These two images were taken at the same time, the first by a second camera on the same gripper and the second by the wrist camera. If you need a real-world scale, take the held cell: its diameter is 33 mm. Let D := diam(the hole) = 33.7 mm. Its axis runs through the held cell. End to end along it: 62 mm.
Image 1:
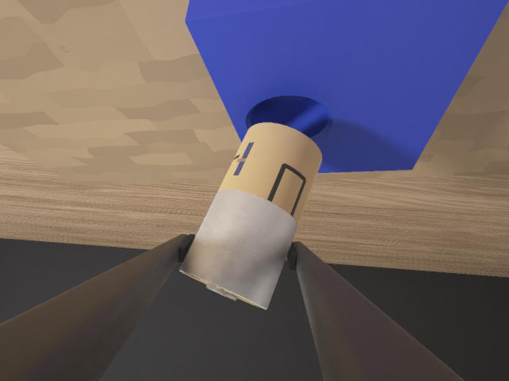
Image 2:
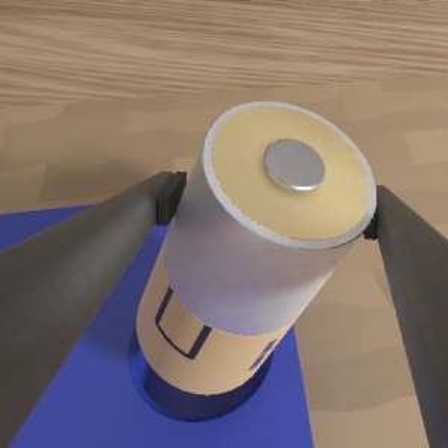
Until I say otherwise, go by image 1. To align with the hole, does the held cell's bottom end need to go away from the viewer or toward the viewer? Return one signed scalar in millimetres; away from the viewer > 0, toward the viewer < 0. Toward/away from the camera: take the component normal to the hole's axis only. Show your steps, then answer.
Image 1: tip at (283, 148), hole at (288, 124)
Image 2: tip at (205, 322), hole at (202, 343)
Let g be the gap along the axis, d the offset away from image 1's camera, and s the offset to the right in image 1
s ≈ -1.8 mm
In image 1 it looks 9.6 mm out along the axis: 0.82 g + 0.57 d = 9.6
In image 2 it looks 4.4 mm out along the axis: 0.44 g + 0.87 d + 0.21 s = 4.4
Solving: g = 12.2 mm, d = -0.7 mm
Answer: 0.7
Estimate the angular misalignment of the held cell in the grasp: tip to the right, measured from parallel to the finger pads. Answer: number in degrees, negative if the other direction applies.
19
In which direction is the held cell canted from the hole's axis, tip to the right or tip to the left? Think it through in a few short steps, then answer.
Tip at (283, 148)
50 mm back along its center line: (235, 260)
If it were straight, that would be at (280, 271)
The difference has a component of 45.2 px to the left
At about 2.81 px/mm, that's 45.2 / 2.81 = 16.1 mm
Its back end leans asin(16.1 / 50) = 19° that way, so its tip points to the right
Answer: Right
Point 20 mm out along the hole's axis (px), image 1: (287, 165)
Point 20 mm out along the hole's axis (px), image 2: (195, 303)
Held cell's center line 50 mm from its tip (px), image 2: (273, 202)
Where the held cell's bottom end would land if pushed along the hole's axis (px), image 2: (208, 346)
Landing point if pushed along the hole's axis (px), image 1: (284, 123)
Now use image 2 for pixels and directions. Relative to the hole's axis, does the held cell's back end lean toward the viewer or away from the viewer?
Toward
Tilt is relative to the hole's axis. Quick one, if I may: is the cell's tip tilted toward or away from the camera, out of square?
Away
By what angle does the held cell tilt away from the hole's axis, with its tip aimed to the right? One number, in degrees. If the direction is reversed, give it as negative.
-18
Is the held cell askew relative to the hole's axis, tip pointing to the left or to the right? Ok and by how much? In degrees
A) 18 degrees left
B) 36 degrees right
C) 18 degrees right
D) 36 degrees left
A
